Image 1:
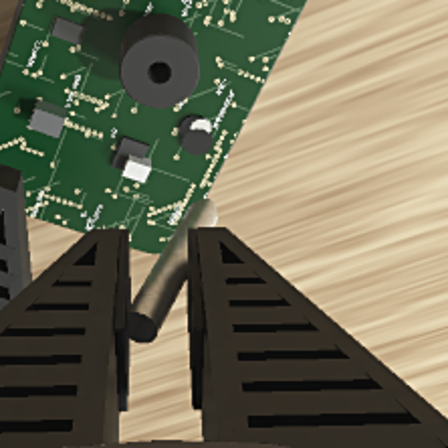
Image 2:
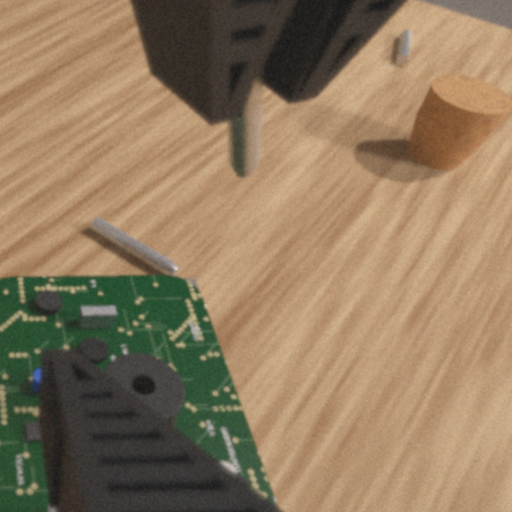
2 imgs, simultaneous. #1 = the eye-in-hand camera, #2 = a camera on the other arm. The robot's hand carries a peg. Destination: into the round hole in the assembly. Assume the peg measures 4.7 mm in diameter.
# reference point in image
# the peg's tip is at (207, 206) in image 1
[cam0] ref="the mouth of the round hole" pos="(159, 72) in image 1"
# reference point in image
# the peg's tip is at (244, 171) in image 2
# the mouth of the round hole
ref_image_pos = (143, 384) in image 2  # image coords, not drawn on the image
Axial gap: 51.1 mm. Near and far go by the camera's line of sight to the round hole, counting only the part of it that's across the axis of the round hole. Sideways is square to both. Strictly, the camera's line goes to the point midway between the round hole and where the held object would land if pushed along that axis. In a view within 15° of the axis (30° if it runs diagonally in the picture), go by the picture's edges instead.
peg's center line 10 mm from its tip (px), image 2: (244, 121)
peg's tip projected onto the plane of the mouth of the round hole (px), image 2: (168, 370)
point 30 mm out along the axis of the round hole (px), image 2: (178, 283)
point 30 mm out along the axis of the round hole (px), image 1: (161, 143)
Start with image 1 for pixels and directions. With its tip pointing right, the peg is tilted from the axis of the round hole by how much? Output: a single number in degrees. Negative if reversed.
19
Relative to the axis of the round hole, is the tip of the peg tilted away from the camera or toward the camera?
away
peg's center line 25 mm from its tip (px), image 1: (152, 303)
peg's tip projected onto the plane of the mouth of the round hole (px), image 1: (192, 68)
